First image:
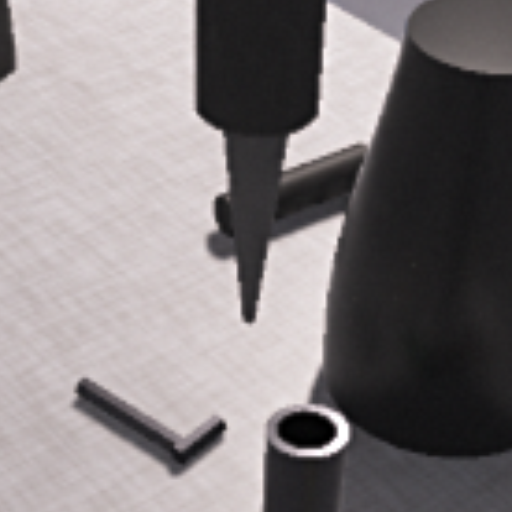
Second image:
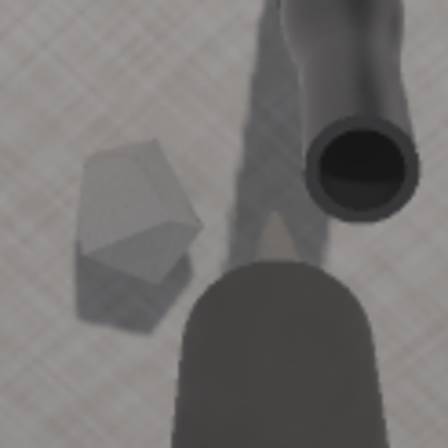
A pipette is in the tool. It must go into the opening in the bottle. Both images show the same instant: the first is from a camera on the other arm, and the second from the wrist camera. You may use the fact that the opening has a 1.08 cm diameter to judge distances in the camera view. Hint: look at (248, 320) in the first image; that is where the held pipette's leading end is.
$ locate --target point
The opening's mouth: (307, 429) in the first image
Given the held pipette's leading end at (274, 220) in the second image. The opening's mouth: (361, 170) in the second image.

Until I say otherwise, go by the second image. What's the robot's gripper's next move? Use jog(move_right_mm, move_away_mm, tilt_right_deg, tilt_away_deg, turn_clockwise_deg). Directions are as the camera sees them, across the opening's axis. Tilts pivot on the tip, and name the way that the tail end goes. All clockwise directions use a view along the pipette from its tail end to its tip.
jog(10.6, 2.6, -1, 3, 0)

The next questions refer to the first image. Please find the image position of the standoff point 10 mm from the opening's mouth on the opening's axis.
(310, 383)

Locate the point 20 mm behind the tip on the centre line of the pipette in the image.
(253, 207)

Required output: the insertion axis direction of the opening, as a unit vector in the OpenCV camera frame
[-0.03, 0.75, 0.66]

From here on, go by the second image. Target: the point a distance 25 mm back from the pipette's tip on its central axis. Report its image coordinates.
(276, 306)

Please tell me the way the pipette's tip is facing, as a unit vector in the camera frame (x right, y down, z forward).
[0.02, -0.23, 0.97]

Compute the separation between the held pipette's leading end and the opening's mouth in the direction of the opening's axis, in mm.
20.2

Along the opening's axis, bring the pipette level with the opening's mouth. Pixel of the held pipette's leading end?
(274, 155)

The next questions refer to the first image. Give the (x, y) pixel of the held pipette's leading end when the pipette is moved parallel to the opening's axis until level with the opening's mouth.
(246, 418)

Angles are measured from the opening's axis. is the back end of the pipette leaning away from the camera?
yes
